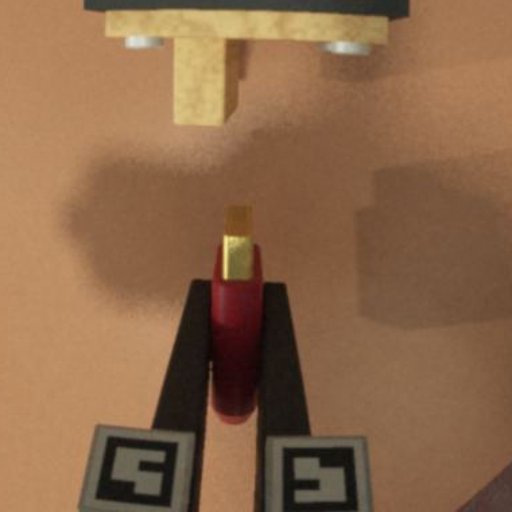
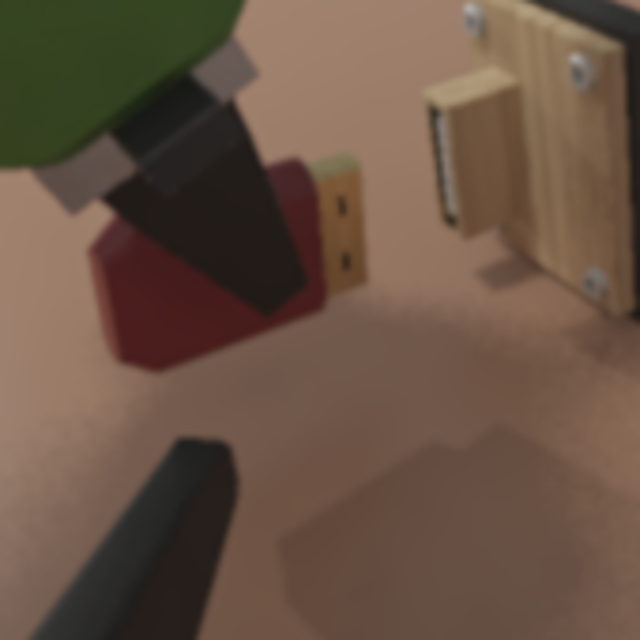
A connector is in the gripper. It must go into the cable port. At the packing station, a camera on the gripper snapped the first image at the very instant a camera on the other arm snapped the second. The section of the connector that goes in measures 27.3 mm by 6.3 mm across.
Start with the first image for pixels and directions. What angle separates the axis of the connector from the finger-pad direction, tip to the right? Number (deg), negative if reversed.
-1

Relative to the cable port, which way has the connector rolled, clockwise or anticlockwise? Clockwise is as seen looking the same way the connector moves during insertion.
clockwise

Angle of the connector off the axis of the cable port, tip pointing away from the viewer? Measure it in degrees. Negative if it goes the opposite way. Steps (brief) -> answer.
Tip at (239, 219)
30 mm back along its center line: (236, 337)
If it were straight, that would be at (234, 334)
The difference has a component of 3.5 px toward the viewer
At about 2.01 px/mm, that's 3.5 / 2.01 = 1.7 mm
Its rear end leans asin(1.7 / 30) = 3° that way, so its tip points away from the viewer
=> +3

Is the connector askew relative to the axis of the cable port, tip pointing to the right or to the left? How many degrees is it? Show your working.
Tip at (239, 219)
30 mm back along its center line: (236, 337)
If it were straight, that would be at (234, 334)
The difference has a component of 1.9 px to the right
At about 4.09 px/mm, that's 1.9 / 4.09 = 0.5 mm
Its rear end leans asin(0.5 / 30) = 1° that way, so its tip points to the left
=> left, 1 degree

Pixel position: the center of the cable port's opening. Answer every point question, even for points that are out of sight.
(209, 115)

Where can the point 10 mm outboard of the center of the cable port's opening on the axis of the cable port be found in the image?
(208, 159)

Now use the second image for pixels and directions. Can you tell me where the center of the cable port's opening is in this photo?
(442, 168)

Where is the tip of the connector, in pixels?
(357, 218)

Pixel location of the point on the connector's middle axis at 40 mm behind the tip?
(151, 289)

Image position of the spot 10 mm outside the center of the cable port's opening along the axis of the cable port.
(399, 184)

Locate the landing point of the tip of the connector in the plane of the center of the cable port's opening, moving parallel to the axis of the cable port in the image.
(462, 177)

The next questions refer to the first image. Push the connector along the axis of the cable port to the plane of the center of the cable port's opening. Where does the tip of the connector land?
(242, 117)

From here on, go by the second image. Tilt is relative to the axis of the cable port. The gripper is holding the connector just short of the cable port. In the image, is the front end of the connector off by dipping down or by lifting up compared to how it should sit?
down

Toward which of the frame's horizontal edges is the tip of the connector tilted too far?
Toward the bottom edge
